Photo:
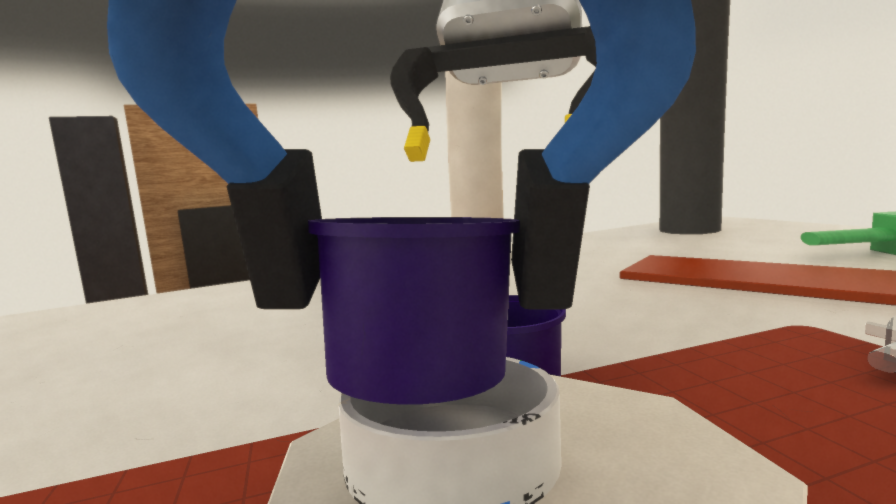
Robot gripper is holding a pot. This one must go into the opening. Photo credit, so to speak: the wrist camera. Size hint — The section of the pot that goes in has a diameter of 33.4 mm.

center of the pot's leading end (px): (417, 368)
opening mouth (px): (449, 386)
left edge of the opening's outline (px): (351, 392)
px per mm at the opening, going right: 5.4
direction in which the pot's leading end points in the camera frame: [0.00, 1.00, 0.10]
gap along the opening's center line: 2.9 mm
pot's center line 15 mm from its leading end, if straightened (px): (412, 290)
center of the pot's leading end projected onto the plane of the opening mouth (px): (418, 383)
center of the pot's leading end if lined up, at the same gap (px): (448, 370)
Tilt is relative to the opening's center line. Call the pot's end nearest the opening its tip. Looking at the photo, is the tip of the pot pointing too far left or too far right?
It's pointing too far left.
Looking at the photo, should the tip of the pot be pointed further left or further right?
It should be pointed further right.
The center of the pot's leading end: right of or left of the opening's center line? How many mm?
5.8 mm left
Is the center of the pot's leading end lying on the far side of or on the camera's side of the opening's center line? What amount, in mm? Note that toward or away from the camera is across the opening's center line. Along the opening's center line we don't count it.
2.4 mm to the far side
